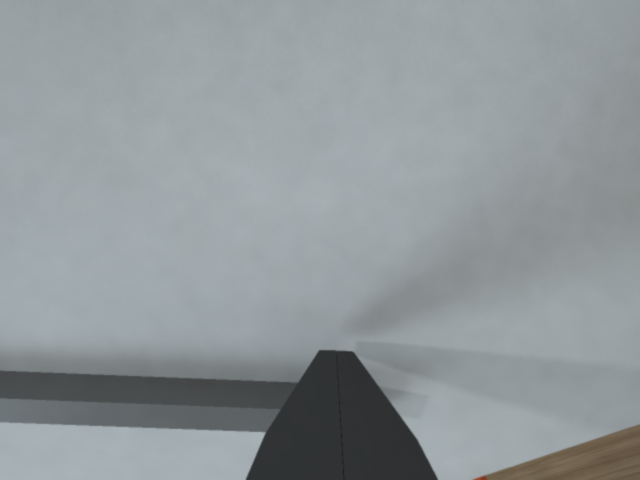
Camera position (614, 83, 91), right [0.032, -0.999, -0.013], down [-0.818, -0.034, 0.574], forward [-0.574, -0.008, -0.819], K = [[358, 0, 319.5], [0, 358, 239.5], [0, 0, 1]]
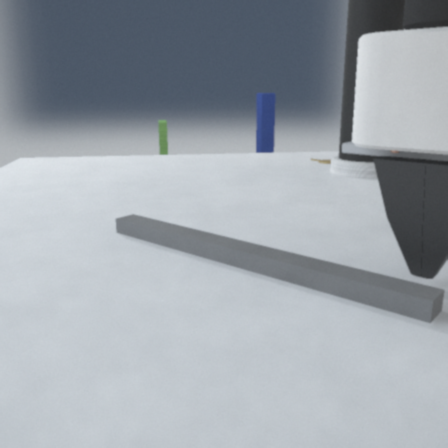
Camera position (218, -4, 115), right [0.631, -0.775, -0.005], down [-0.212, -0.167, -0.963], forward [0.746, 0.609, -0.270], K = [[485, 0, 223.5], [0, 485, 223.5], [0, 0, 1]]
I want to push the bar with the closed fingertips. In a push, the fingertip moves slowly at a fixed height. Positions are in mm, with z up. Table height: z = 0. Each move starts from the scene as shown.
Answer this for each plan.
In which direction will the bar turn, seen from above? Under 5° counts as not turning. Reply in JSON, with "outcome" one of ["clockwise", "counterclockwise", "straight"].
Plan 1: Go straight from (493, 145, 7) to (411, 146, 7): {"outcome": "clockwise"}
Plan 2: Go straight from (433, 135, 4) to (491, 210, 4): {"outcome": "straight"}
